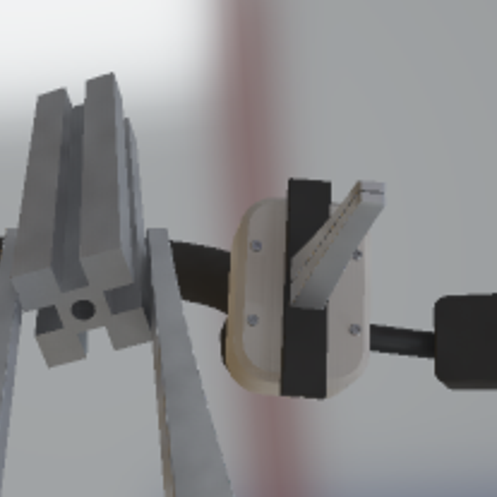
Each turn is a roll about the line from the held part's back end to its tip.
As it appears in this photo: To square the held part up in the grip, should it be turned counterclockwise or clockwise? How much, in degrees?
Clockwise, 18.2°

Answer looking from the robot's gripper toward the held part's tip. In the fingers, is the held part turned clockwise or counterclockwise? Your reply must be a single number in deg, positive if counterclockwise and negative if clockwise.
18.2

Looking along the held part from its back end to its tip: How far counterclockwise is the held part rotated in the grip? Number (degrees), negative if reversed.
18.2

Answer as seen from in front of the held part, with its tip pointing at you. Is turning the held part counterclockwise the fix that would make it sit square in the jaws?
Yes
